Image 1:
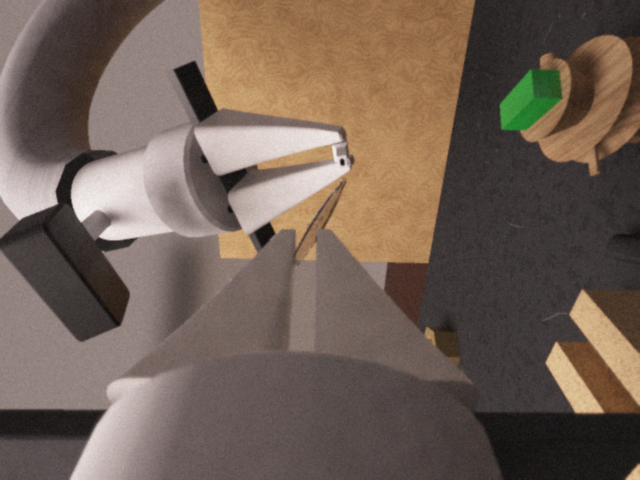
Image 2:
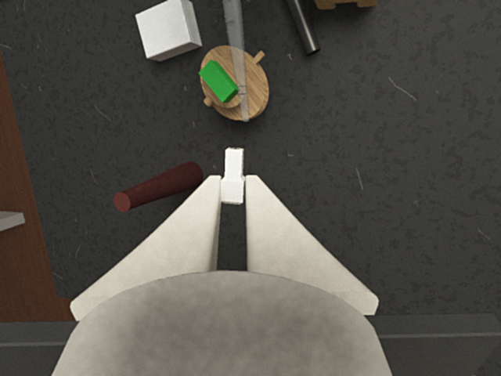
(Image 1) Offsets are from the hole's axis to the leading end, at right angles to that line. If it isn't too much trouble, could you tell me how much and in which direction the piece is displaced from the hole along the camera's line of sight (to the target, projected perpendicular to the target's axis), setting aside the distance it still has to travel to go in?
4.2 mm away from the camera
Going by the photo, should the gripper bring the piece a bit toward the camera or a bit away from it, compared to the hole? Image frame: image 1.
A bit toward the camera, 4.2 mm.
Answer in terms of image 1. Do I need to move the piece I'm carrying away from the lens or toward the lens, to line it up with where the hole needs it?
I need to move it toward the lens.
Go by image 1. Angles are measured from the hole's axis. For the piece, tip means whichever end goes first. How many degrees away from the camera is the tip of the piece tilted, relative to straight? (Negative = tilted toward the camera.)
7.2°
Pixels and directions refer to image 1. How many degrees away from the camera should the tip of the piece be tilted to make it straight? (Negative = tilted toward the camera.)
-7.2°
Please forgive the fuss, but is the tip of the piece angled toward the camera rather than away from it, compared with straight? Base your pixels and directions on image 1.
No
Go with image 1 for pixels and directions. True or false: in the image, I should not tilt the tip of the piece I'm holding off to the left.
False
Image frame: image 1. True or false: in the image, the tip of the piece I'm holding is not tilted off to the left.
True
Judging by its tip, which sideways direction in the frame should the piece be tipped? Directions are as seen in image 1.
Left
